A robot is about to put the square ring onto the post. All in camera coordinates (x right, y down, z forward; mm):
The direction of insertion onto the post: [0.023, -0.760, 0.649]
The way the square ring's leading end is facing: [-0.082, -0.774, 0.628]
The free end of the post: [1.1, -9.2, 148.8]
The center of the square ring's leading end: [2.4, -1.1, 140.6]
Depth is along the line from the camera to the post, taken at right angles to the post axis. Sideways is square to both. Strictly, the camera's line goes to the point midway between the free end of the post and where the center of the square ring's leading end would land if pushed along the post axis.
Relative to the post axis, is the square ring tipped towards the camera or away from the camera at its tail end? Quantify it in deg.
Away, 1 degree

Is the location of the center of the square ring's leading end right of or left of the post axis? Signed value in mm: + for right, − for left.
2

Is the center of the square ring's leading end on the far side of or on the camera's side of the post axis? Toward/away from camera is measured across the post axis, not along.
Camera's side

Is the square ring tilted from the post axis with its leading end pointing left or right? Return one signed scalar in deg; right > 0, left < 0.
-6
